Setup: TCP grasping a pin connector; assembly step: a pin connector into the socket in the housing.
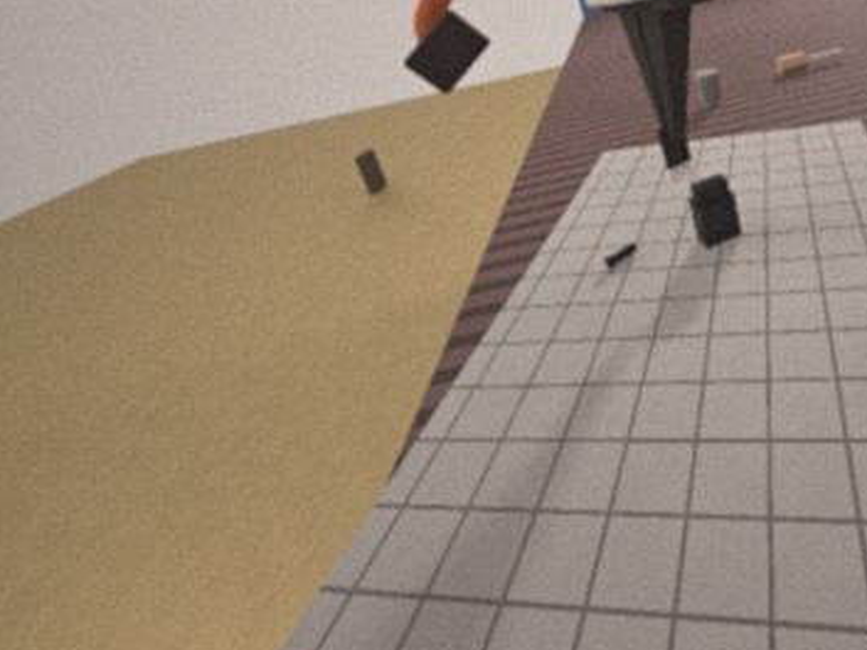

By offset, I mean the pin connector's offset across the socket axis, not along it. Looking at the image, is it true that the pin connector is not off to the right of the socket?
Yes
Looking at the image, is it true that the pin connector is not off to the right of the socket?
Yes
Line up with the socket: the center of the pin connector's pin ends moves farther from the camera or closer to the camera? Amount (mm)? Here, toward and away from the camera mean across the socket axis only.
Unclear from this view: somewhere between 9.0 mm closer and 5.0 mm farther. I'd look again from closer, or from another side.
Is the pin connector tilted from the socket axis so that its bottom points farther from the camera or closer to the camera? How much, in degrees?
Unclear from this view: somewhere between 17.0 deg closer and 12.0 deg farther. I'd look again from closer, or from another side.
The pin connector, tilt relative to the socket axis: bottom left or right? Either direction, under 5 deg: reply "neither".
neither
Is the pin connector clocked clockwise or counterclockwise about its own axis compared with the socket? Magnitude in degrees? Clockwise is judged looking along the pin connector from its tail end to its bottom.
Unclear from this view: somewhere between 44.0 deg clockwise and 12.0 deg counterclockwise. I'd look again from closer, or from another side.
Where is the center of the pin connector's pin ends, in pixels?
(682, 177)
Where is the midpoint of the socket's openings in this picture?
(708, 180)
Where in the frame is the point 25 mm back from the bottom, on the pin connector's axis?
(673, 140)
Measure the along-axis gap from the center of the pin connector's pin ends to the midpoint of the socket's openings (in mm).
2.3 mm
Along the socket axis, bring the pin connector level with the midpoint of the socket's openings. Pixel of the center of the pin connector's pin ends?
(683, 180)
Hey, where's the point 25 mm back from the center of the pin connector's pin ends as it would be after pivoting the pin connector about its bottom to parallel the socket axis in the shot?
(674, 137)
